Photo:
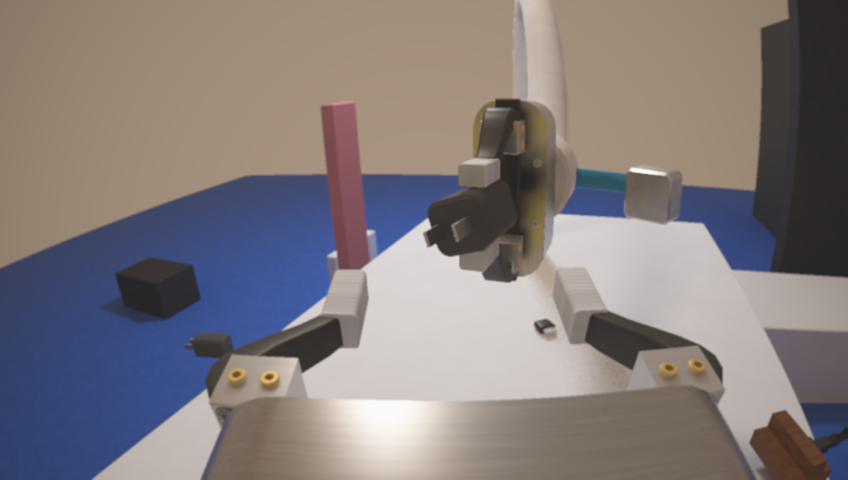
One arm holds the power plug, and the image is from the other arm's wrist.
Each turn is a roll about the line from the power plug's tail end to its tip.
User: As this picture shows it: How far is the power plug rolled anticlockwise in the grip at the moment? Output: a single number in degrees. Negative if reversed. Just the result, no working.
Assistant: 17.8
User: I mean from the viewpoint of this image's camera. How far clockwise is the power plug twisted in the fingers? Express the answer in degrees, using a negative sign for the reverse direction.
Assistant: -17.8
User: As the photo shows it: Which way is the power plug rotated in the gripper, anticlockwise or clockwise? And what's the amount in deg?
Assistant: 17.8° anticlockwise
